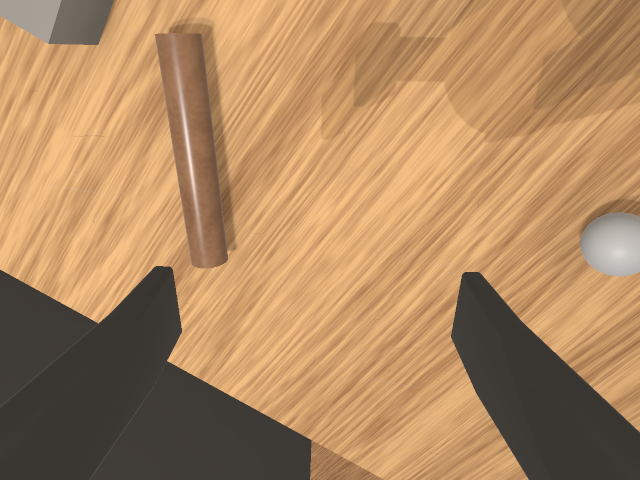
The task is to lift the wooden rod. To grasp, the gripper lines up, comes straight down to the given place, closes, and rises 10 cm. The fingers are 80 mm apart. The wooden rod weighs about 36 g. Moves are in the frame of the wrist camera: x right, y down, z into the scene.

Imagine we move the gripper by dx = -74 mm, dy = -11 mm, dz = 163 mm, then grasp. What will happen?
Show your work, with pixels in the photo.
Open fingertips: (151, 249) and (268, 251)
Their height above the table: 4 mm
Way in: clear.
The fingers overlap it by 20 mm from their tips.
Width at the pads: 23 mm
Once gripped, the pads press on it head-on.
Weight: about 36 g
Center of mass: (196, 159), 62 mm horizontally from the middle of where it's gripped
The pads can hold that.
Answer: It's held firmly, and lifts cleanly.

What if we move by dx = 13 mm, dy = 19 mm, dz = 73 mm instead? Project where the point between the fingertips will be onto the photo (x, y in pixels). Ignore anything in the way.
(346, 321)

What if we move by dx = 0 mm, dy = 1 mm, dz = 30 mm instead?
(317, 293)

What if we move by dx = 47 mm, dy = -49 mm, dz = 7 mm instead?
(471, 140)

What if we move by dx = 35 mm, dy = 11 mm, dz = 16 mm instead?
(424, 329)

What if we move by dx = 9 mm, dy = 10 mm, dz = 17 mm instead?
(343, 327)

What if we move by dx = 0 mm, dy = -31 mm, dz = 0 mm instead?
(316, 195)

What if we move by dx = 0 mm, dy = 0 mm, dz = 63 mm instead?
(317, 282)

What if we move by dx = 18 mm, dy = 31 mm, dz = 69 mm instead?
(358, 348)
